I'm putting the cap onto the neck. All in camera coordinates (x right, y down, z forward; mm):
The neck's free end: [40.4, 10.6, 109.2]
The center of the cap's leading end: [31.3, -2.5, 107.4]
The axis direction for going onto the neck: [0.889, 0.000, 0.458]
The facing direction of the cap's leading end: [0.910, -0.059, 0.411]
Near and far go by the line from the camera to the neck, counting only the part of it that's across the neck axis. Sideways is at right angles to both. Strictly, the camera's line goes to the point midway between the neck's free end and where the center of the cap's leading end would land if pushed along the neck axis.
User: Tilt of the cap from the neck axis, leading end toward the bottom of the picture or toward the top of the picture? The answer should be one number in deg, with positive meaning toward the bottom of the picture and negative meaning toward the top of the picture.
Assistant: -3

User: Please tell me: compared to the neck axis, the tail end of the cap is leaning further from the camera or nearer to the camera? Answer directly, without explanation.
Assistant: further

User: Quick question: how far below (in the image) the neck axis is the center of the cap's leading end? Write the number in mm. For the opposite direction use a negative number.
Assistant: -13

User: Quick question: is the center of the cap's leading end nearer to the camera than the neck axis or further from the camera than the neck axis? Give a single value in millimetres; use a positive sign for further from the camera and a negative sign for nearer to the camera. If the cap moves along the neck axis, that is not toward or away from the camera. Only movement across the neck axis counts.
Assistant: 2
